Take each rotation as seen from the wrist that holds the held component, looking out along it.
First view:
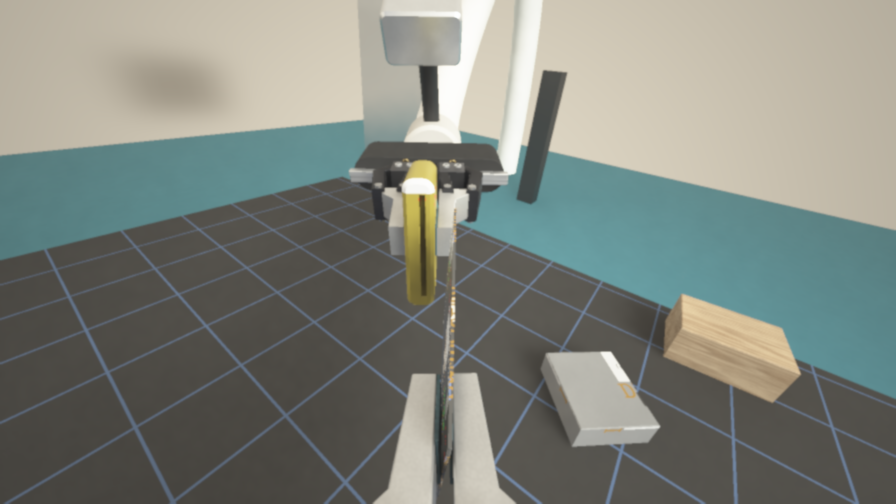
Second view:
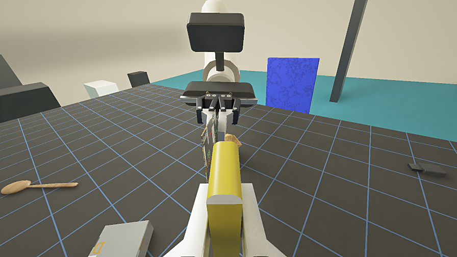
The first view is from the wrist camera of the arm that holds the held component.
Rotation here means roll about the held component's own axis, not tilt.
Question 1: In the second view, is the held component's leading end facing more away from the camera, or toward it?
toward
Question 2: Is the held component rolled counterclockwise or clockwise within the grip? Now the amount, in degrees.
5 deg clockwise
